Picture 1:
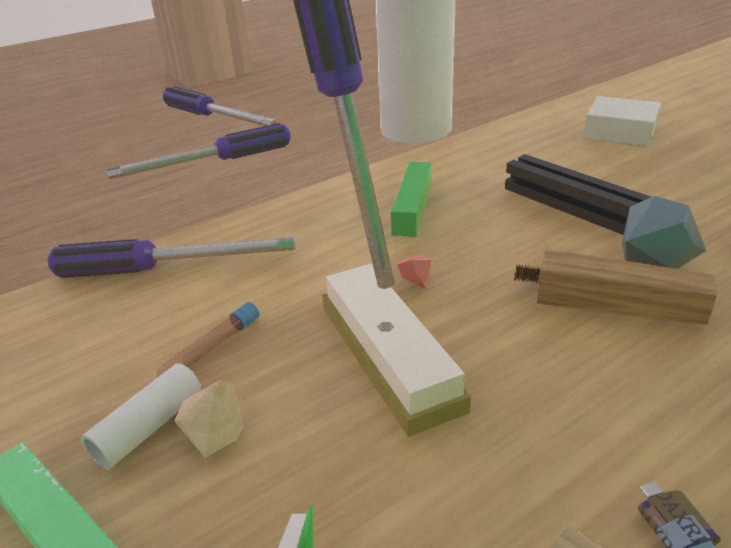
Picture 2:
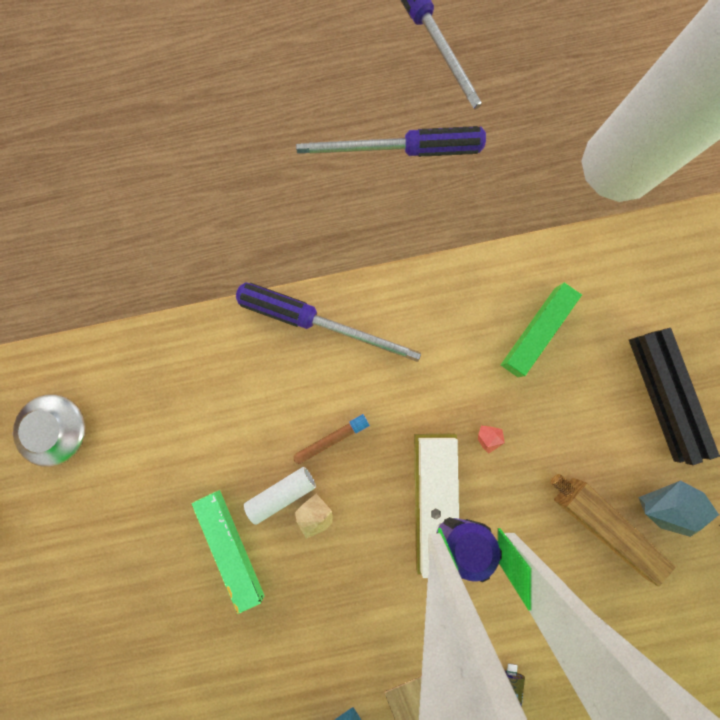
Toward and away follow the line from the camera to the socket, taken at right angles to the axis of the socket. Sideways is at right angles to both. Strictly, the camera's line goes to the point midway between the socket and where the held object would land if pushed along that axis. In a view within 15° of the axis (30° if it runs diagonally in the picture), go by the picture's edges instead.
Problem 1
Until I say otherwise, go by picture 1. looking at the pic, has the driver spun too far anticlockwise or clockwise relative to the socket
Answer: anticlockwise
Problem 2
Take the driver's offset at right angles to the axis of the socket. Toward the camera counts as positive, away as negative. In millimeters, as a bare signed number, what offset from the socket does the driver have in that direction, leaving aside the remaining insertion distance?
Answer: 2
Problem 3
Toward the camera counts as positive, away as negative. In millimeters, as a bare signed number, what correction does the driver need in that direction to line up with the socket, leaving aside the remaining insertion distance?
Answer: -2
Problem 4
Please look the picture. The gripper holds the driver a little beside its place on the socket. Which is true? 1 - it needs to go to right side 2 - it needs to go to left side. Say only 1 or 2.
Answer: 2
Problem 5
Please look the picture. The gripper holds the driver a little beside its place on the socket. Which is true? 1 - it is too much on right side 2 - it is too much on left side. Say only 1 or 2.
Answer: 1
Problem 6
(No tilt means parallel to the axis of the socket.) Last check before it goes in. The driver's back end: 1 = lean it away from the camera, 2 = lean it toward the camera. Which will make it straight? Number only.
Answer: 2
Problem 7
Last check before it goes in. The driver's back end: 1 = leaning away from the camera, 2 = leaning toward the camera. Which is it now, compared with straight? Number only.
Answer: 1
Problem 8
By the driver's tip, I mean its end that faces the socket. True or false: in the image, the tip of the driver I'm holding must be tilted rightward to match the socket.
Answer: False
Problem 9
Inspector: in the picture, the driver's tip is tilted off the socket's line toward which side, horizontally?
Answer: Right
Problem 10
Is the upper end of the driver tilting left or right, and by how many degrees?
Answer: Left, 10 degrees
